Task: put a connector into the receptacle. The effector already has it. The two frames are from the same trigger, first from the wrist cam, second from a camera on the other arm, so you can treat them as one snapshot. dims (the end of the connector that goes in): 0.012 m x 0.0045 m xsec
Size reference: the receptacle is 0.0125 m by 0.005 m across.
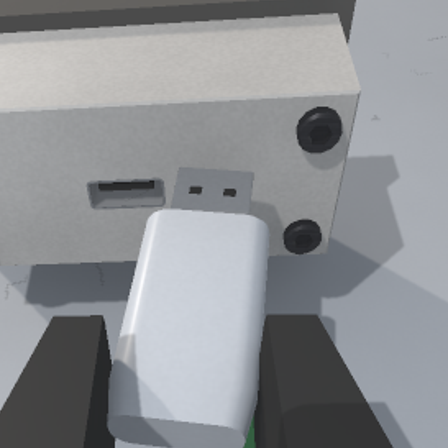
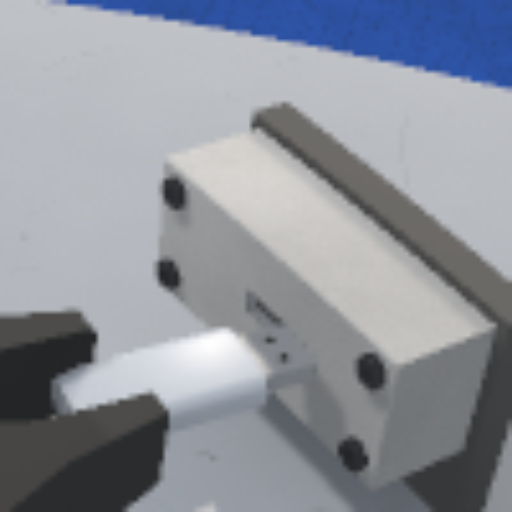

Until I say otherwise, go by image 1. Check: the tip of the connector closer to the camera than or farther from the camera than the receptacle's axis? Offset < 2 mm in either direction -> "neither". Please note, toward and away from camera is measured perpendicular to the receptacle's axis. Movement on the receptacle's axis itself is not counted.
closer

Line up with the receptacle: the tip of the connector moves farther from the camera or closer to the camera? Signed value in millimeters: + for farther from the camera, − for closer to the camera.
5.8

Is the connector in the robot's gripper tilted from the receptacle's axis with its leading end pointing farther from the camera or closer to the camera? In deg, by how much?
closer, 0.7°

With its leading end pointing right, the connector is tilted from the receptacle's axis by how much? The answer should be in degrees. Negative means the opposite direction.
7.5

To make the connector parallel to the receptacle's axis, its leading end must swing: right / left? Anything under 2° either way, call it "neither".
left
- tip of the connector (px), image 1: x=215, y=180
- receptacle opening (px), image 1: x=126, y=194
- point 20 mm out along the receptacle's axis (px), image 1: x=119, y=277
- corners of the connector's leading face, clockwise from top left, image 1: x=179, y=165, x=254, y=171, x=251, y=194, x=179, y=189
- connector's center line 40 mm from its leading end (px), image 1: x=184, y=380
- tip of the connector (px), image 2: x=301, y=350
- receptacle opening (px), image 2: x=266, y=318
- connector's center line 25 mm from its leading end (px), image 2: x=183, y=382
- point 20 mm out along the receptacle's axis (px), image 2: x=182, y=349
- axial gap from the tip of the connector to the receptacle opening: 3.6 mm
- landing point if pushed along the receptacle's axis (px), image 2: x=316, y=345
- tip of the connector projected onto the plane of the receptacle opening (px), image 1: x=215, y=166
